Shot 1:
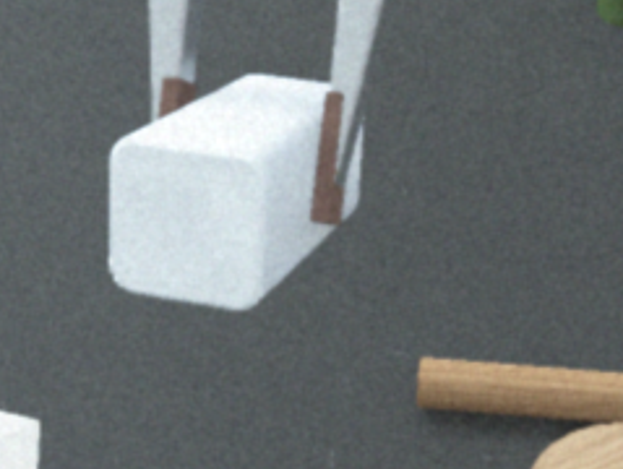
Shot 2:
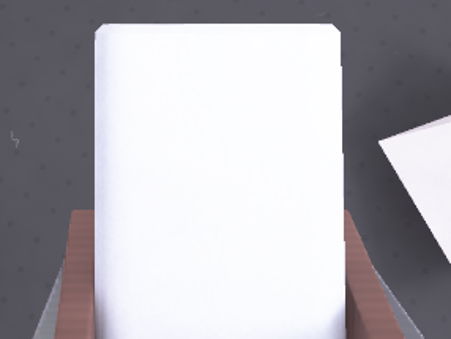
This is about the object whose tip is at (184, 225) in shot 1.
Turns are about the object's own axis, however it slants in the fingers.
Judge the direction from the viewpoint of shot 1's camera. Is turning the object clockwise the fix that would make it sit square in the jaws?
No
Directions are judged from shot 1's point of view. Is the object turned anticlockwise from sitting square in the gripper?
No
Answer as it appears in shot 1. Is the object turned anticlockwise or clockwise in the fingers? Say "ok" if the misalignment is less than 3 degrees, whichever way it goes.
ok
